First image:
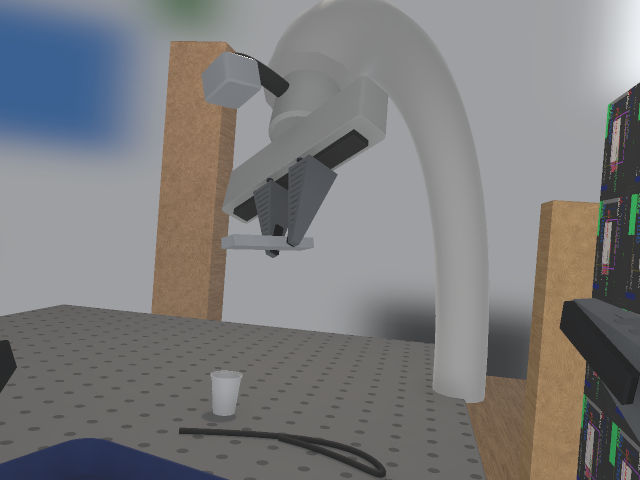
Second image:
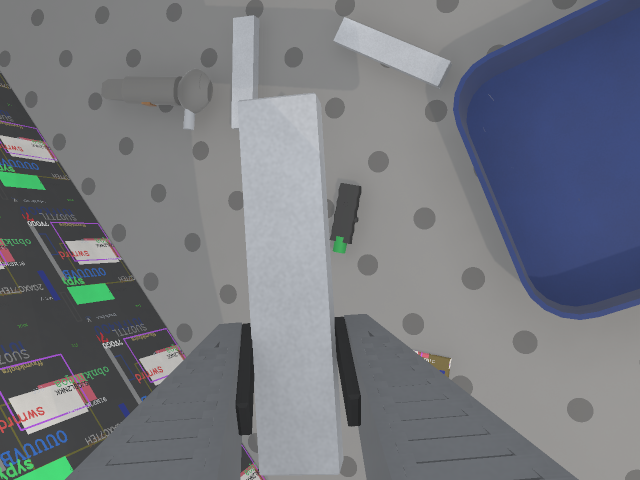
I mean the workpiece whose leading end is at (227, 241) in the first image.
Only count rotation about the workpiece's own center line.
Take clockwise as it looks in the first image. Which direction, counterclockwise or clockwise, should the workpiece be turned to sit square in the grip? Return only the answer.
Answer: Counterclockwise
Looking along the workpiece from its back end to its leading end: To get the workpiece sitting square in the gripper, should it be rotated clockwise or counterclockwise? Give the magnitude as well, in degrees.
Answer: 11 degrees clockwise
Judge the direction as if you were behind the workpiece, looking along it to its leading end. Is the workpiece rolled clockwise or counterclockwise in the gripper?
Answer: Counterclockwise
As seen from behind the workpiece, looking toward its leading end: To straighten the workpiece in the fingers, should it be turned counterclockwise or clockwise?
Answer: Clockwise
